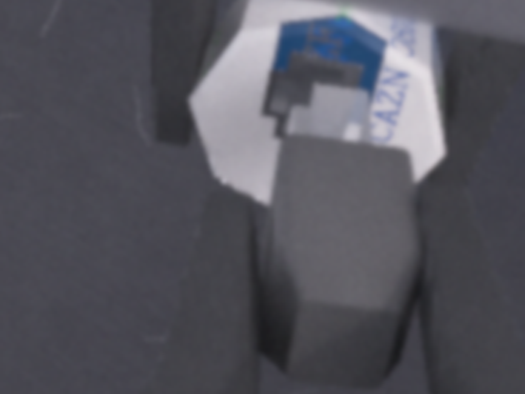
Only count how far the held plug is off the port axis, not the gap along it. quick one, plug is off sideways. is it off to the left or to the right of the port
to the right
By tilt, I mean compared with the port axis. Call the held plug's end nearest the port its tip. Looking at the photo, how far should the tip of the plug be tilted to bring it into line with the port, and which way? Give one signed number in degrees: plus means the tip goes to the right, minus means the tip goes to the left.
5°
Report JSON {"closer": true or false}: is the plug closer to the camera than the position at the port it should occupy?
{"closer": true}
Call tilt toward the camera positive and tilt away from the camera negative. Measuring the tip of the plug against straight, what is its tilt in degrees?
-7°
